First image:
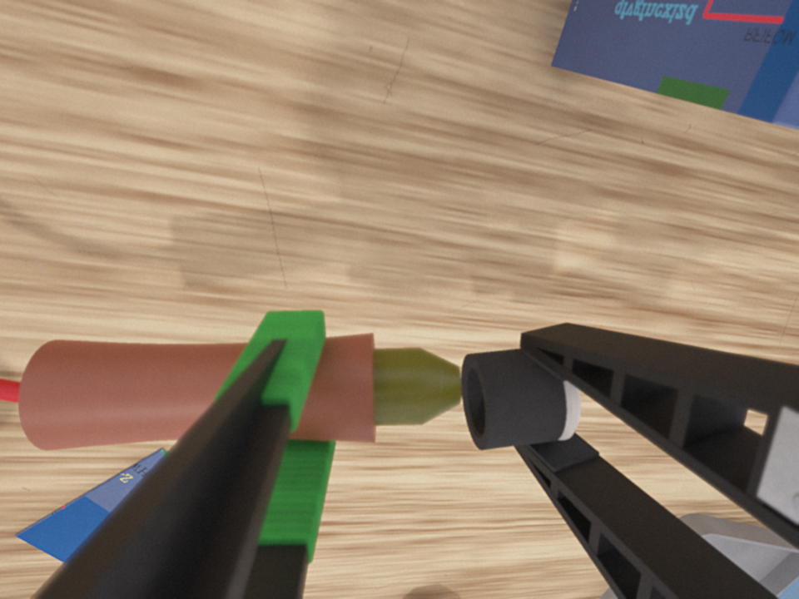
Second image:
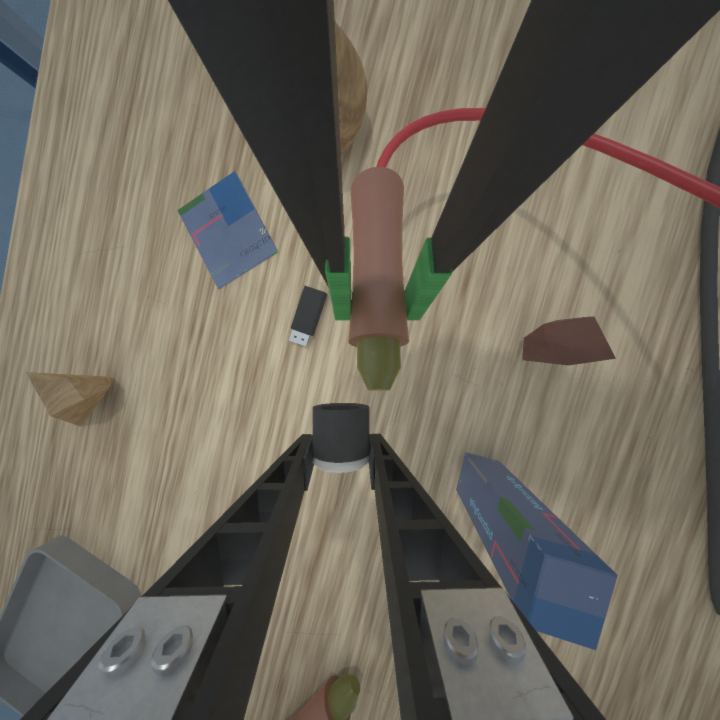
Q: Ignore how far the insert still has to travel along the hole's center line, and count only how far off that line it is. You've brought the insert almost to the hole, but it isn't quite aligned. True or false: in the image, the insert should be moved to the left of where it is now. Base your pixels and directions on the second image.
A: True
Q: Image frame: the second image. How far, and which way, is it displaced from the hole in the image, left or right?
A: 16.5 mm right
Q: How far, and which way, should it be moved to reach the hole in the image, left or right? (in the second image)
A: 16.5 mm left
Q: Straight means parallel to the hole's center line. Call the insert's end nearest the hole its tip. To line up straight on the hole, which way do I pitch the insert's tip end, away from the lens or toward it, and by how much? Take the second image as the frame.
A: Away from the lens, 9°
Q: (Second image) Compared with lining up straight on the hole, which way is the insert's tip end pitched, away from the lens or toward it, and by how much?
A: Toward the lens, 9°
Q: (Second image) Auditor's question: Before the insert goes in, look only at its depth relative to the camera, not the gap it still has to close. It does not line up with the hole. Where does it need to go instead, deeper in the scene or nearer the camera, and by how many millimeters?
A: Deeper in the scene, 15.8 mm
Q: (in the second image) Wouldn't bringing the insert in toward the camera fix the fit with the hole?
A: No
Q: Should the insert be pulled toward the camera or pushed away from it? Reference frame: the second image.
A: pushed
